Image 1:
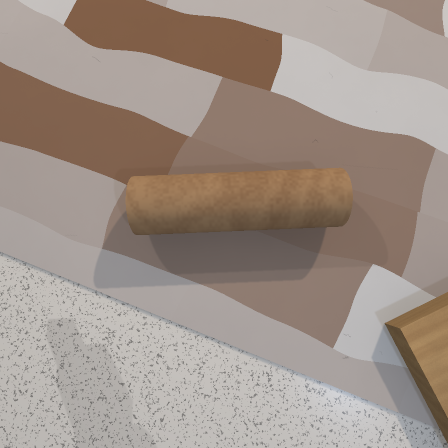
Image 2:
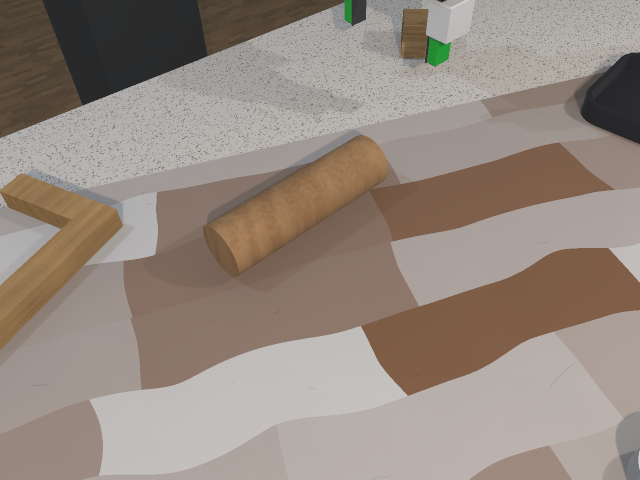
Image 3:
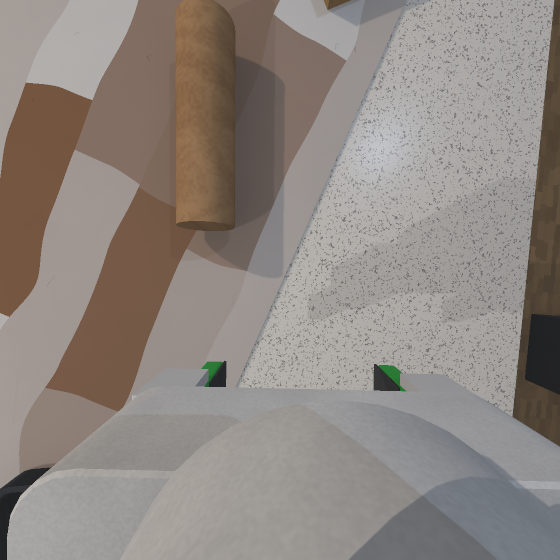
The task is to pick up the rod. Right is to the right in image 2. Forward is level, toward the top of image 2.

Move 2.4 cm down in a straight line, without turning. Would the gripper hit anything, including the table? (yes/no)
no
